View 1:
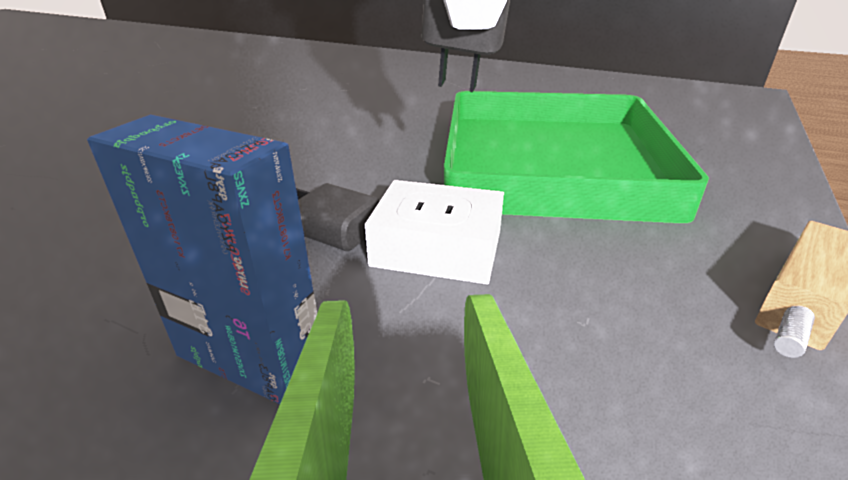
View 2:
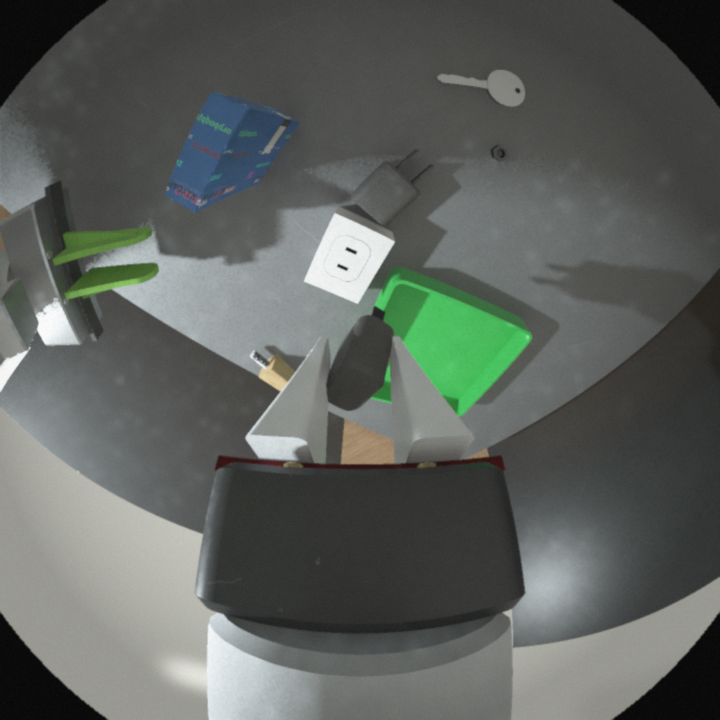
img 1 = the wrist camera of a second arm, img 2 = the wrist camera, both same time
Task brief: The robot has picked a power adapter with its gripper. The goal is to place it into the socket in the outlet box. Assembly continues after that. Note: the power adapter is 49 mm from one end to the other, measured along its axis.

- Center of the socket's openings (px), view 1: (434,207)
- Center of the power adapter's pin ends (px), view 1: (457,86)
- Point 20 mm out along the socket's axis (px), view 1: (434,164)
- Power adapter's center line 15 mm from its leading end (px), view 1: (461,49)
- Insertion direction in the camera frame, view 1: [0.01, 0.83, 0.55]
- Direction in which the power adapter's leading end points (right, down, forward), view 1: [-0.04, 0.72, 0.69]
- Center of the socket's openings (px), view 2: (346,259)
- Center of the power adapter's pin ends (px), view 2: (373,317)
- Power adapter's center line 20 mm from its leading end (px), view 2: (365,342)
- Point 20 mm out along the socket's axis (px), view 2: (344,272)
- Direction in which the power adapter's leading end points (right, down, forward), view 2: [0.22, -0.69, 0.69]
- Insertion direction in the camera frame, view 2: [0.04, -0.69, 0.72]
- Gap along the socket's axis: 45 mm
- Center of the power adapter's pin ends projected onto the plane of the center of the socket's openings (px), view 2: (372,277)
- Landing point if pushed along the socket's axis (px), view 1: (453,186)

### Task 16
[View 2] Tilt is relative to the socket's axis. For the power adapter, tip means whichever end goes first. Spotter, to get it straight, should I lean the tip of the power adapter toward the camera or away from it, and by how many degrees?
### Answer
Away from the camera, 2.0°

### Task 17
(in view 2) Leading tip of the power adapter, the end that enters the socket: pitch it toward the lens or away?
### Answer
Away

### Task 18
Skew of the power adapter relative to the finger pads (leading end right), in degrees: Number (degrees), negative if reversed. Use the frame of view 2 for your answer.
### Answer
+12.6

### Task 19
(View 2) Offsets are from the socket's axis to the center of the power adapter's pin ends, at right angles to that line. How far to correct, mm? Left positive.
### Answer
17 mm

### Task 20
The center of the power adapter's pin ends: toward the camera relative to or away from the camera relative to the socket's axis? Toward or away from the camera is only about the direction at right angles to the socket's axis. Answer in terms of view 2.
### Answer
Away

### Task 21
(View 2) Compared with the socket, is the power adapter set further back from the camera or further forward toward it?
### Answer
Further back

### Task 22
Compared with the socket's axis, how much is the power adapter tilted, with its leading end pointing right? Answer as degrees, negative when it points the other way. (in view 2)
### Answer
+10.4

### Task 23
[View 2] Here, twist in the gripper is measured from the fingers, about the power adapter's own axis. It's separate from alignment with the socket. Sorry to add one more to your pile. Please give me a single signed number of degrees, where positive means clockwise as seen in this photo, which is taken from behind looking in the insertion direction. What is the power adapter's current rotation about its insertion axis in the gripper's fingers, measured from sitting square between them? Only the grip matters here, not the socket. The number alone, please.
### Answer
28.7

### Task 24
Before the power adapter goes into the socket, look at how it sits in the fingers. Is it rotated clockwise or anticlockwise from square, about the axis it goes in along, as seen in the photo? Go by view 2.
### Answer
It's rotated clockwise from square.

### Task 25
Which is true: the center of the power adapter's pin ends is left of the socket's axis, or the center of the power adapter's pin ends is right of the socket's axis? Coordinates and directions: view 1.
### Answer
Right
